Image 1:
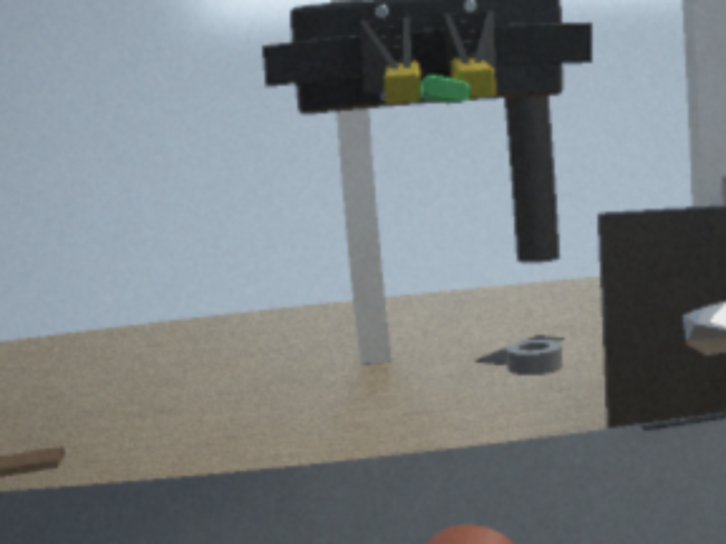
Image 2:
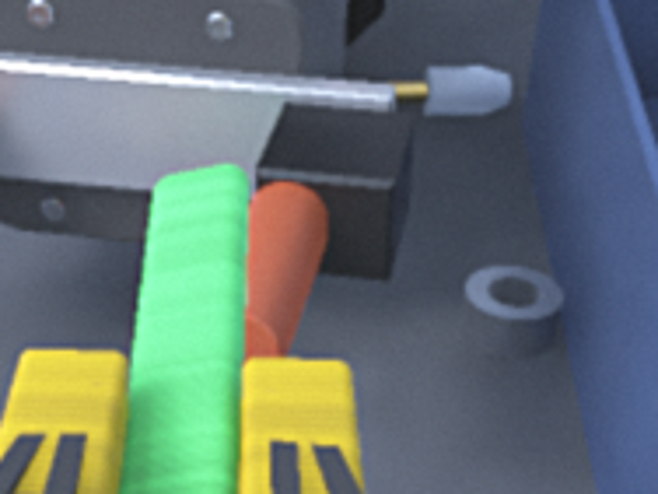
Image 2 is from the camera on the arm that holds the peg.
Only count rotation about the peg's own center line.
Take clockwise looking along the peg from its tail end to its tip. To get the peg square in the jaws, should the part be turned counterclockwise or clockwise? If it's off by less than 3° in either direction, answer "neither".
Clockwise
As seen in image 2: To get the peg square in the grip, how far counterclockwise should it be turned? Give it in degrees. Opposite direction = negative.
-15
